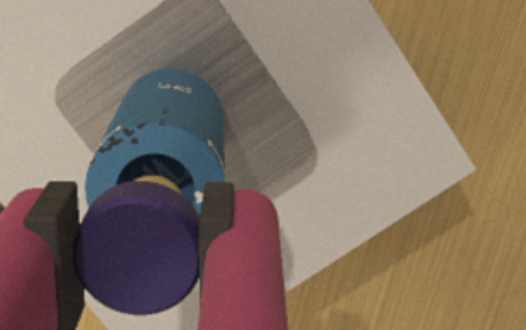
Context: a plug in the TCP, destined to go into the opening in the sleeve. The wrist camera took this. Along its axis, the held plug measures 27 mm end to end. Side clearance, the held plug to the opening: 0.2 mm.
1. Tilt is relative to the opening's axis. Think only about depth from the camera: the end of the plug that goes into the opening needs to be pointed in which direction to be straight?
Away from the camera
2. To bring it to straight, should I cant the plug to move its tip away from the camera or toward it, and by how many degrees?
Tip away from the camera, 2°
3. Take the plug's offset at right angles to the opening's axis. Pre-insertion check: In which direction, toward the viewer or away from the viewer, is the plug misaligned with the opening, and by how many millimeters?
Away from the viewer, 0.9 mm
